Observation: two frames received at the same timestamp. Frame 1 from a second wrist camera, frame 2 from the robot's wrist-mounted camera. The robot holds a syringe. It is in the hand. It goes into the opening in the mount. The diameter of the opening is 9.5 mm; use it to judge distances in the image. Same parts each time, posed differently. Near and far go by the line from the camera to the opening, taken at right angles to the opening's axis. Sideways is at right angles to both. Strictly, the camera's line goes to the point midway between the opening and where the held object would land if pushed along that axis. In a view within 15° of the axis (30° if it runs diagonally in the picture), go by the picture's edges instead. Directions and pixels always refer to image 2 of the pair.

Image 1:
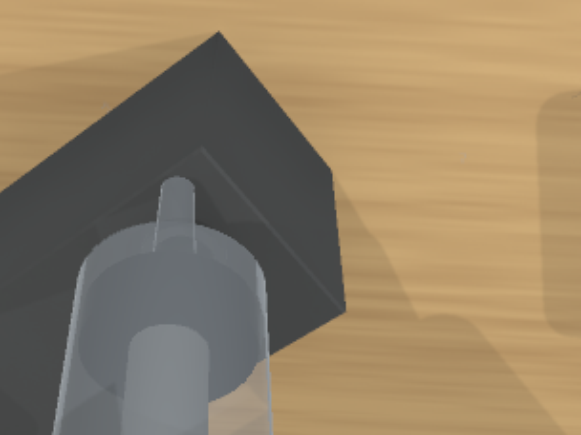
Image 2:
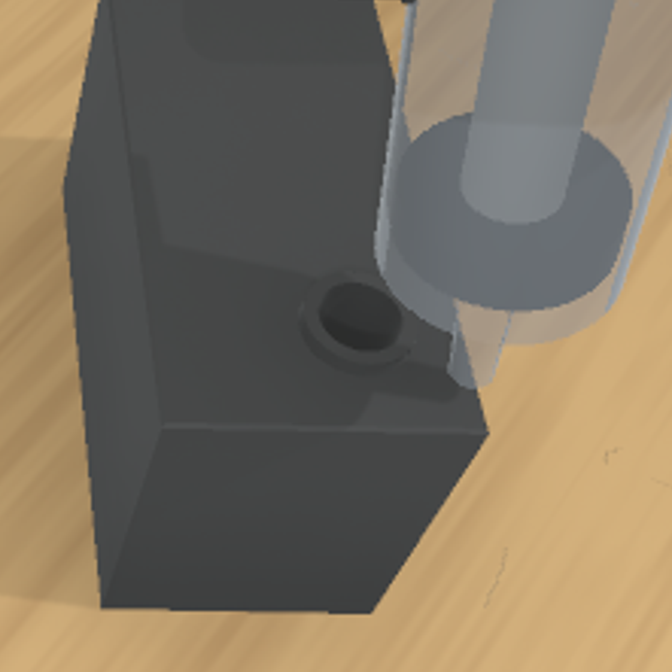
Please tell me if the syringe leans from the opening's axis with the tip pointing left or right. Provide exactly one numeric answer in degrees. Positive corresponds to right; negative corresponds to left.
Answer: 10
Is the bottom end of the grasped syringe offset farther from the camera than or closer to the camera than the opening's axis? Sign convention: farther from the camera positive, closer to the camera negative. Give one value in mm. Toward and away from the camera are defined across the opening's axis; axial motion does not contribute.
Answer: -0.9
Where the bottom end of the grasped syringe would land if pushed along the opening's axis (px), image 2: (467, 376)

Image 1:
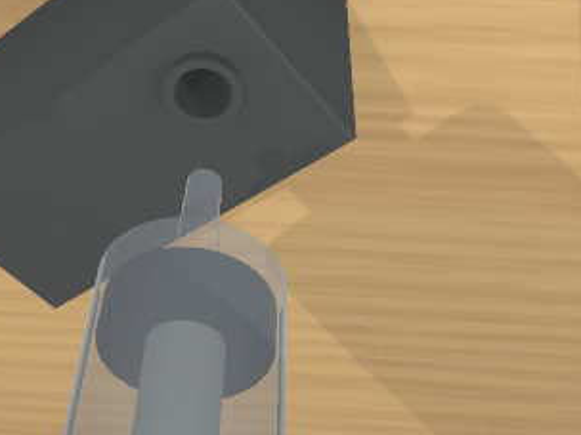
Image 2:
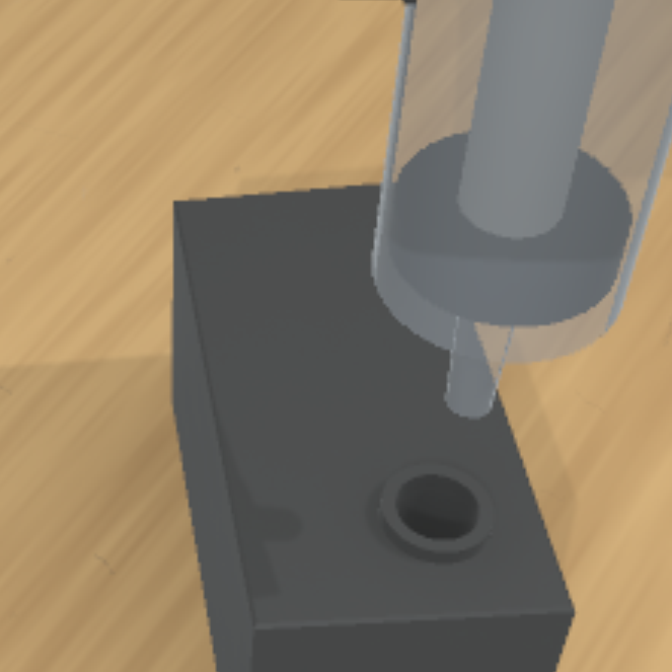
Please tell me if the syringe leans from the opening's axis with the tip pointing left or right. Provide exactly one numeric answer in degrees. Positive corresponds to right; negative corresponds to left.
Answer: 0
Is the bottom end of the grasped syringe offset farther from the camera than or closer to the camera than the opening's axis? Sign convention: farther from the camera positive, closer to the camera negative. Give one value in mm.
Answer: -2.4
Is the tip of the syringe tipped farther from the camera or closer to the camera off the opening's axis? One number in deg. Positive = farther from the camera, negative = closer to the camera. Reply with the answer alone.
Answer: 0
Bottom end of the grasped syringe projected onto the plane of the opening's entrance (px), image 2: (442, 524)

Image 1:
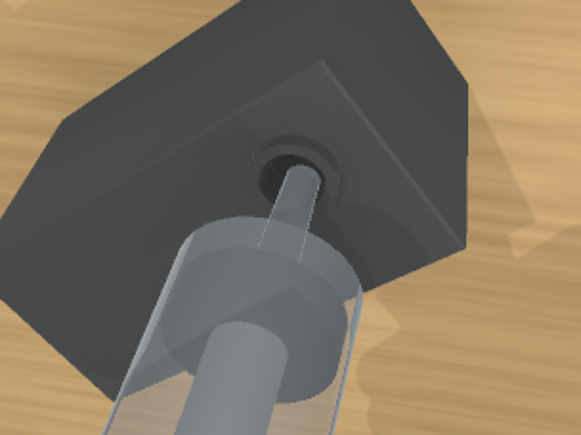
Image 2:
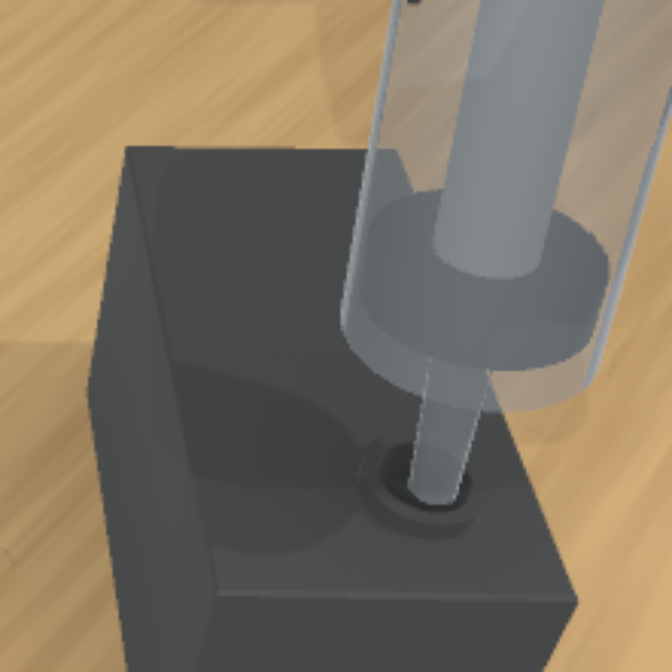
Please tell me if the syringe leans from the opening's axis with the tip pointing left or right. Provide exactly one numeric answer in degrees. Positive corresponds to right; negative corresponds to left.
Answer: 6
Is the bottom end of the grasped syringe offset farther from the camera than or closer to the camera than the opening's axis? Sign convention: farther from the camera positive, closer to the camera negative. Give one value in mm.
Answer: -1.8
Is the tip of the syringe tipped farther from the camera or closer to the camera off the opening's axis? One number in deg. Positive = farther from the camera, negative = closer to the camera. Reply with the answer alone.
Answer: -5
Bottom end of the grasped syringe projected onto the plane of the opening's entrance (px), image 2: (431, 492)

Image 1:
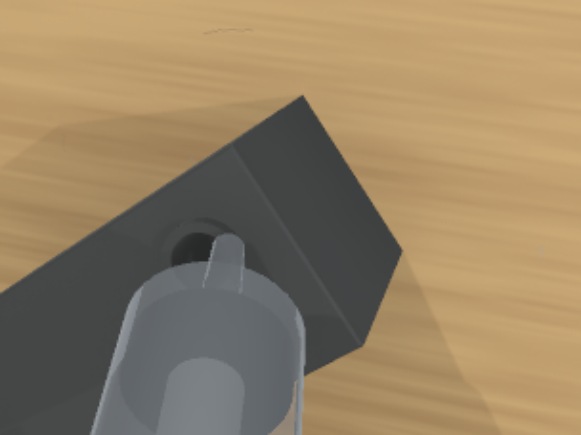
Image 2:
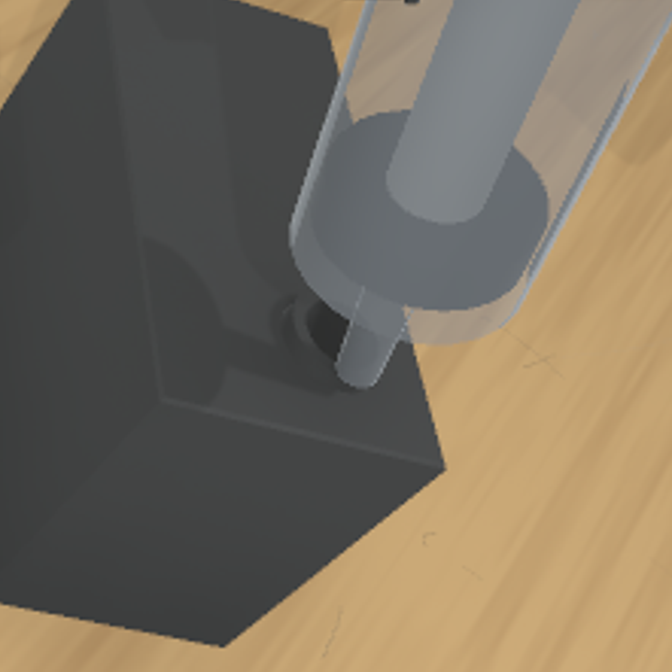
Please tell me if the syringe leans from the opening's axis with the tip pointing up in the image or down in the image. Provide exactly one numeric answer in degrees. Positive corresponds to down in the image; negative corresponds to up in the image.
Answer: 15
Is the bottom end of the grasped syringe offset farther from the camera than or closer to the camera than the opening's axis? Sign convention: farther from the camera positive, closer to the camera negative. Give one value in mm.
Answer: -4.1
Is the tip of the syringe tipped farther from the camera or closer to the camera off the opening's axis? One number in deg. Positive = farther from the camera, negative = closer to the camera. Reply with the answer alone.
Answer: 14
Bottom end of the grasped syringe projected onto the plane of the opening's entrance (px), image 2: (352, 375)
